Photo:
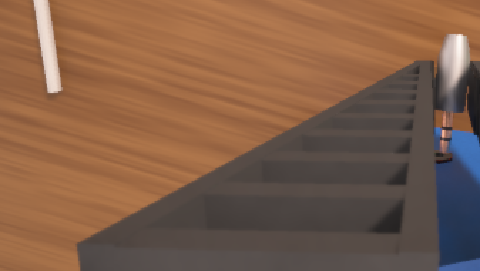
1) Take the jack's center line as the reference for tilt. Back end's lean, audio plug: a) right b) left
a

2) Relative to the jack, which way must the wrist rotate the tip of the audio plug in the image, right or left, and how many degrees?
Right, 5 degrees

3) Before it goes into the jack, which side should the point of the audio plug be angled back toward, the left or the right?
It should be angled back toward the right.

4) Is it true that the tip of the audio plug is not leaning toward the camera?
No

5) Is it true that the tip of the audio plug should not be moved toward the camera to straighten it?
Yes

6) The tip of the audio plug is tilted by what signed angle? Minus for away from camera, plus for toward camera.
+8°

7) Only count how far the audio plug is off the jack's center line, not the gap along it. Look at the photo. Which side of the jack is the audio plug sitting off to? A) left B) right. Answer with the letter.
B

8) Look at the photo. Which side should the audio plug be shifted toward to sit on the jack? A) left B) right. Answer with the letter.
A

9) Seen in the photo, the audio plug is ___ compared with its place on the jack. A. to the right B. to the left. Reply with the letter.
A
